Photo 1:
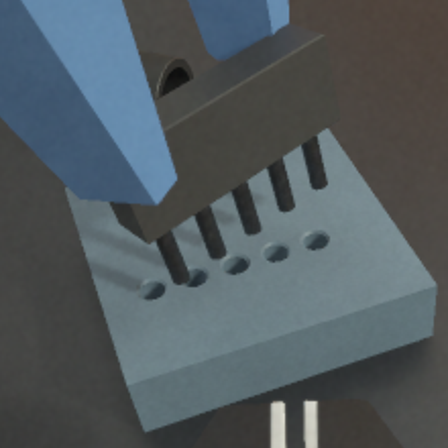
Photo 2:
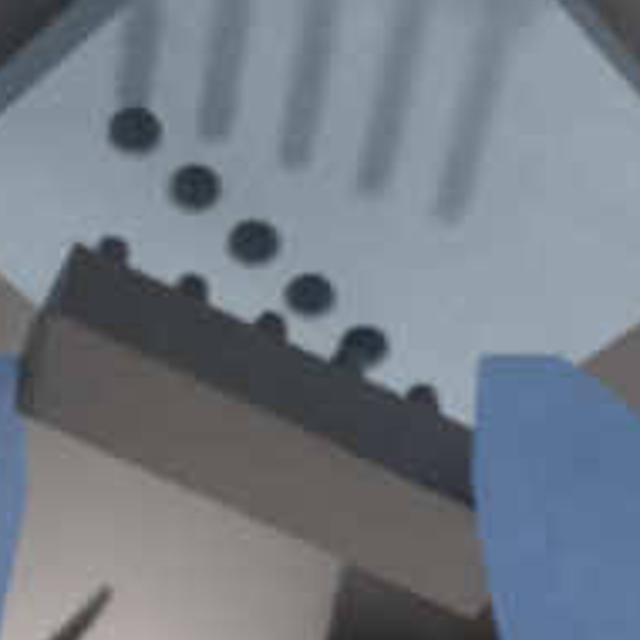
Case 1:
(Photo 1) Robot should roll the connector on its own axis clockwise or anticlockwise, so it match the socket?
clockwise

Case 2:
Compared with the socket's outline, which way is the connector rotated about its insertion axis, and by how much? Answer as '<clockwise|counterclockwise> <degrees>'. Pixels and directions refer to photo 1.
counterclockwise 20.2

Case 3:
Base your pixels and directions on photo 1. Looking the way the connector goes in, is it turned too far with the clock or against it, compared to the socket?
Against it

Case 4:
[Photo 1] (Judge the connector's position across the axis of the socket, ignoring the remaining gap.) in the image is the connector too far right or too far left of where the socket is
too far right

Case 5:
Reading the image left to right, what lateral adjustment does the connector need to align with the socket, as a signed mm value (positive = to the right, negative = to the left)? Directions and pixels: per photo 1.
-4.2 mm

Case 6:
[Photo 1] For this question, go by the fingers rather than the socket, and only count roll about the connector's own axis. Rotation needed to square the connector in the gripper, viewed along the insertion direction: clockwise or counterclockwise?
Counterclockwise

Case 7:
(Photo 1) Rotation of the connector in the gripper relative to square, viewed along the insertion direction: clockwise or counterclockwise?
Clockwise

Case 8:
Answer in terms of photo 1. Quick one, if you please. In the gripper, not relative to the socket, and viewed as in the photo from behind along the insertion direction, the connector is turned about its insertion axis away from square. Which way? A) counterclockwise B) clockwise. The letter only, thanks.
B

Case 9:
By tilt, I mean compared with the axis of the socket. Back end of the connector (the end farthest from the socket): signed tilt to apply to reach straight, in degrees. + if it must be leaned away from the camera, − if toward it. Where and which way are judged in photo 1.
-5.5°

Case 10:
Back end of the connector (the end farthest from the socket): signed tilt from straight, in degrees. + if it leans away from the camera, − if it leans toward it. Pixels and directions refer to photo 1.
5.5°

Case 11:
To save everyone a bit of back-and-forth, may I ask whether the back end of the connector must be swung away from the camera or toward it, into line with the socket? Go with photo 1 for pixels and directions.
Toward

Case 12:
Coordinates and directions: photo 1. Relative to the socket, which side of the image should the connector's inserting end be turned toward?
Left

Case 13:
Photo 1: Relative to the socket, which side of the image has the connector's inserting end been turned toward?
Right

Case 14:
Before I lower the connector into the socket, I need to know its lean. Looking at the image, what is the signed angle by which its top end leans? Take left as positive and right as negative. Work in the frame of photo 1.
8.0°
